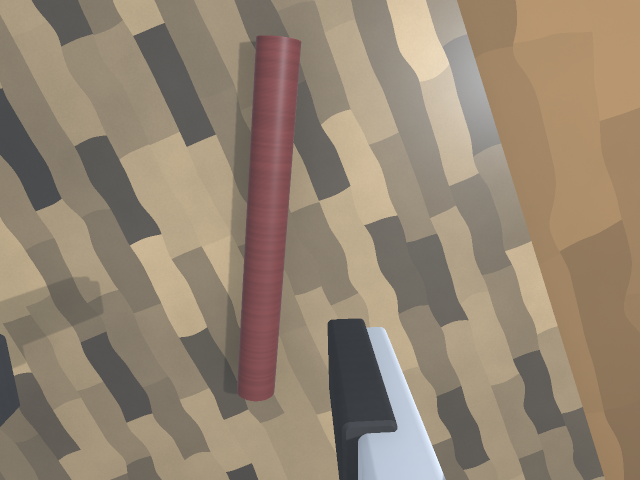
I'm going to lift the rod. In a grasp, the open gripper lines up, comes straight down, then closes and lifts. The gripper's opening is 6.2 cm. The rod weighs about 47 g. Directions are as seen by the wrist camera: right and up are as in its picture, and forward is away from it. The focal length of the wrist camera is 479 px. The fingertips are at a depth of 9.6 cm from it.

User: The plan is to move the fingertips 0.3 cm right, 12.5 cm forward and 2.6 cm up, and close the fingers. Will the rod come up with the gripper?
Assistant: No
